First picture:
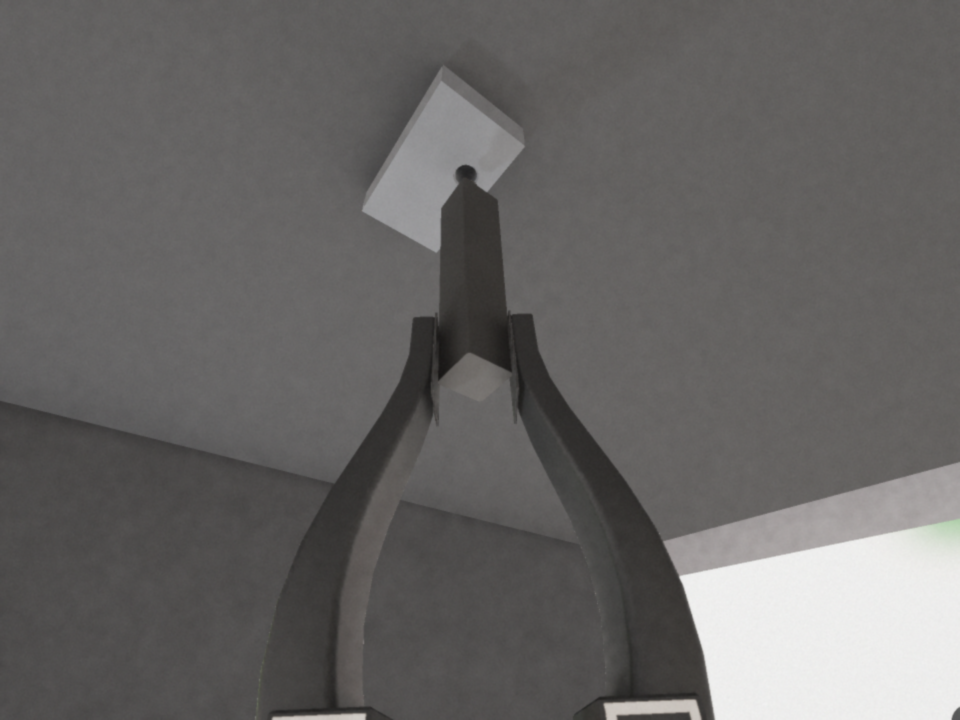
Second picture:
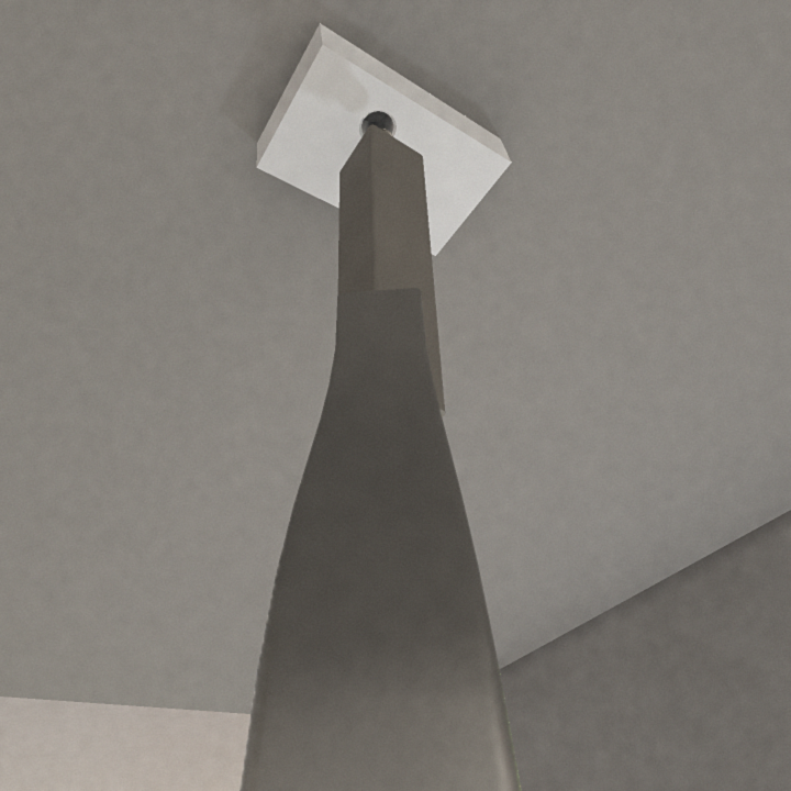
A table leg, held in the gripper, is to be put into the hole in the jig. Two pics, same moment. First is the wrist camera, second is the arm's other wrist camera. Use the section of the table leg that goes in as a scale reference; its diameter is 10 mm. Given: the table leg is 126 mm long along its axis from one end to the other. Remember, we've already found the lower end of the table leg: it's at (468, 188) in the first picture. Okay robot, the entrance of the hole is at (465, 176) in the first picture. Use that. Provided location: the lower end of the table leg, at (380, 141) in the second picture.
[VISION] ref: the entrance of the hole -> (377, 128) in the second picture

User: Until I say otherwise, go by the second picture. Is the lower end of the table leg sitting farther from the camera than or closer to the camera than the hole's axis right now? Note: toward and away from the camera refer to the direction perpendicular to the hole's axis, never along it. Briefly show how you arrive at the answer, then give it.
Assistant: The second picture: tip at (380, 141), hole at (377, 128)
The first picture: tip at (468, 188), hole at (465, 176)
Let g be the gap along the axis, d the offset away from the second picture's camera, and s the offset to the right in the second picture
s ≈ -0.2 mm
In the second picture it looks 4.2 mm out along the axis: 0.45 g + 0.89 d = 4.2
In the first picture it looks 1.6 mm across the axis (right is positive): -0.98 d + 0.18 s = 1.6
Solving: g = 12.6 mm, d = -1.7 mm
So: Closer
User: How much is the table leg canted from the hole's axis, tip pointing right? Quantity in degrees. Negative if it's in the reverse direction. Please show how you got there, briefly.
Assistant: Tip at (380, 141)
50 mm back along its center line: (383, 222)
If it were straight, that would be at (398, 225)
The difference has a component of 14.6 px left
At about 3.44 px/mm, that's 14.6 / 3.44 = 4.2 mm
Its rear end leans asin(4.2 / 50) = 5° that way, so its tip points right
So: 5
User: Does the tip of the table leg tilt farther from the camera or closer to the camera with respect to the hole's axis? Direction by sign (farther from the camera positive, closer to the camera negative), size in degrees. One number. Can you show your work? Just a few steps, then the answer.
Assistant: If it were straight, the table leg would be seen about 28° from end-on
It's seen about 26° from end-on
Its rear end leans 28 - 26 = 2° closer to the camera, so its tip points farther from the camera
So: 2
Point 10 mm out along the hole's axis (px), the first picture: (465, 186)
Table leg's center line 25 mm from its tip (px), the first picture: (469, 214)
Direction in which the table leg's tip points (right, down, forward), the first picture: [-0.03, -0.73, 0.68]
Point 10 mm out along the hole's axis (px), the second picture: (380, 142)
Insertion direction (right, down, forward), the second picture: [-0.12, -0.74, 0.66]
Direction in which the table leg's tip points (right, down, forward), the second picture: [-0.03, -0.73, 0.68]
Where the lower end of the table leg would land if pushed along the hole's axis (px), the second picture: (376, 124)
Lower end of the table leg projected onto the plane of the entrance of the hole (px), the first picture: (468, 175)
